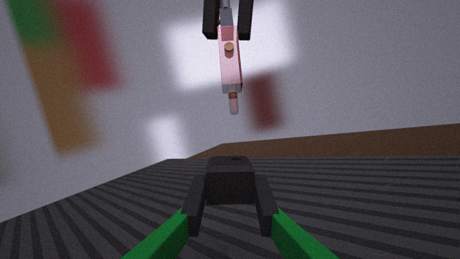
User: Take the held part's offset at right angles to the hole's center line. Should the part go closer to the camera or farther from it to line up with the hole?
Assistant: Farther
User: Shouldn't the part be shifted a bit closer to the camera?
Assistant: No
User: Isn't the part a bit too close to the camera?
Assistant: Yes
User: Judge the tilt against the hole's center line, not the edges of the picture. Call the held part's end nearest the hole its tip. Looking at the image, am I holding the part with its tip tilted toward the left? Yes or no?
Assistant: No
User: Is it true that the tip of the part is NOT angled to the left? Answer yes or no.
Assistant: yes
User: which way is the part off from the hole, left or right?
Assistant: left
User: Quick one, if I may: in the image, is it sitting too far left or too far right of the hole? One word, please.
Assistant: left
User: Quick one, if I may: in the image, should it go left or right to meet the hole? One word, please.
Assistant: right
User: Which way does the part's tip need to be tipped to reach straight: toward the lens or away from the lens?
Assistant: Away from the lens, by 17.6°.
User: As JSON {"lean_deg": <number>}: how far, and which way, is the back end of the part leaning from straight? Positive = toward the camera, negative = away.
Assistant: {"lean_deg": -17.6}
